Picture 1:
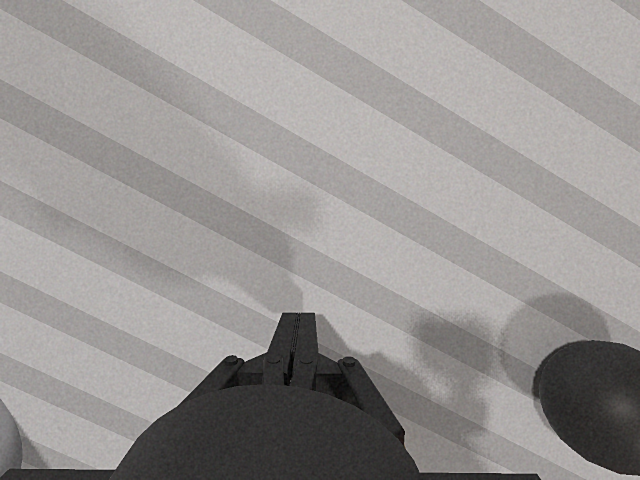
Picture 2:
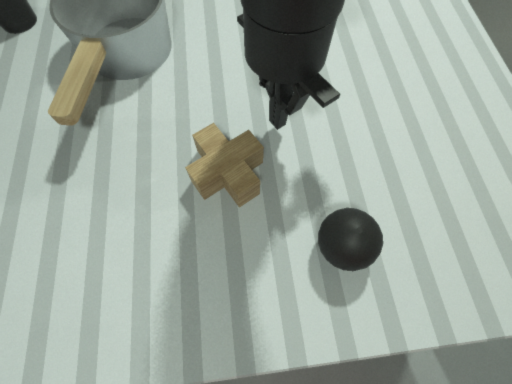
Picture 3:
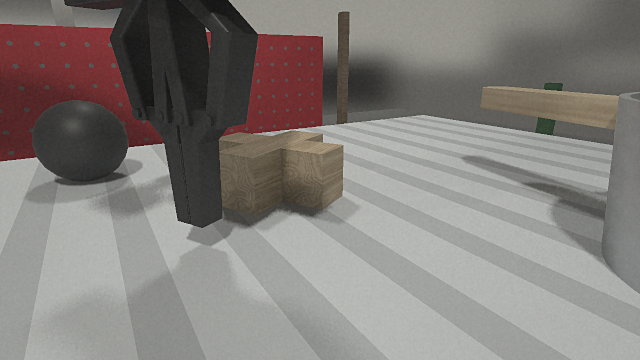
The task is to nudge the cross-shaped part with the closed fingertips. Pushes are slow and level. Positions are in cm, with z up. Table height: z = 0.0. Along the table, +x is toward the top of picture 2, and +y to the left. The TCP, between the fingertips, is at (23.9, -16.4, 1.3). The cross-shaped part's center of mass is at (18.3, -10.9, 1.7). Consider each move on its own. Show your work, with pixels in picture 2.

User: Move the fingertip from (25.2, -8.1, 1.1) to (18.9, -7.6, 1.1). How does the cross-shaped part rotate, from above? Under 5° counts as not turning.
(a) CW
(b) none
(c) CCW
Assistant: Center of mass: (226, 164)
Path: (204, 114) to (196, 162)
Looking along the push, its line passes 3.4 cm right of the center of mass.
Pushing on the right turns it counterclockwise.
Answer: c

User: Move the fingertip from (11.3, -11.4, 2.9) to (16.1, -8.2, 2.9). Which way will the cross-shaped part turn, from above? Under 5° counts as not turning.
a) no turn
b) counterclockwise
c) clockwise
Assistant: Center of mass: (226, 164)
Path: (227, 225) to (197, 178)
Looking along the push, its line passes 3.4 cm left of the center of mass.
Pushing on the left turns it clockwise.
Answer: c

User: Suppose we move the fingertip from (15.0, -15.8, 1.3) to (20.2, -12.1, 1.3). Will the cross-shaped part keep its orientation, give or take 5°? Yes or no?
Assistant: Center of mass: (226, 164)
Path: (273, 195) to (238, 151)
Looking along the push, its line passes 2.1 cm right of the center of mass.
Pushing on the right turns it counterclockwise.
Answer: No
